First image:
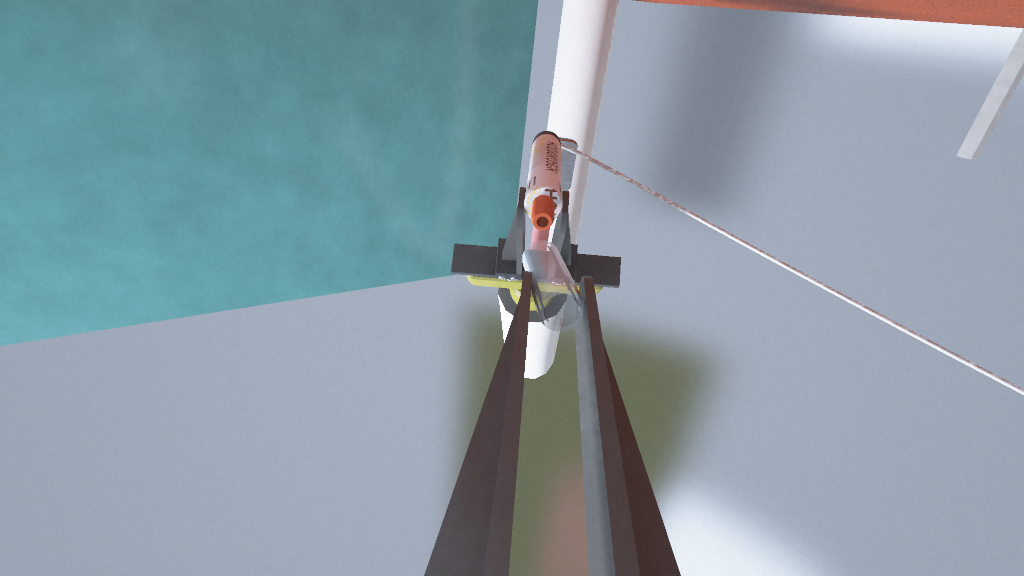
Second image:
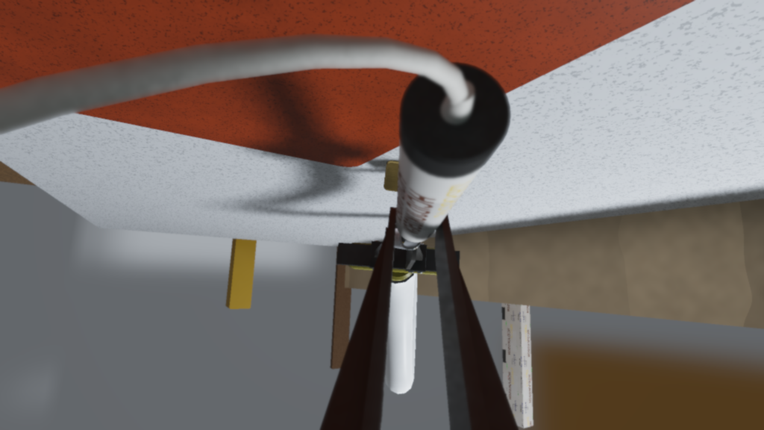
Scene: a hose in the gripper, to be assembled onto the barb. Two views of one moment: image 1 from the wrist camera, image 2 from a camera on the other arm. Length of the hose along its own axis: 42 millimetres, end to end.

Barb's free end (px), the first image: (542, 221)
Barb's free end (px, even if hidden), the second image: (413, 229)
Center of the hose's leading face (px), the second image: (410, 238)
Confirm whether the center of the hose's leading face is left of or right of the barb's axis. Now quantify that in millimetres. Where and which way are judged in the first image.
Right, 0.1 mm
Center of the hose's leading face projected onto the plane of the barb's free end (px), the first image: (542, 222)
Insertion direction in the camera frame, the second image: [-0.03, -0.19, -0.98]
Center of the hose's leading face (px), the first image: (540, 257)
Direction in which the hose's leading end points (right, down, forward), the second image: [0.12, -0.06, -0.99]
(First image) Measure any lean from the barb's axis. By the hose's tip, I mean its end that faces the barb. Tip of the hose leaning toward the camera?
No
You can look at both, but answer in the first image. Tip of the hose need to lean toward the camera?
Yes
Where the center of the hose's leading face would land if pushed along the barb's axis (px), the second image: (413, 229)
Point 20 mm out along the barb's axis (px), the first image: (541, 242)
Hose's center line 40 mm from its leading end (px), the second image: (398, 238)
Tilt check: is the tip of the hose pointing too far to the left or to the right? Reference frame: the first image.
left
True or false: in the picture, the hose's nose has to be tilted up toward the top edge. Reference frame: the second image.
True
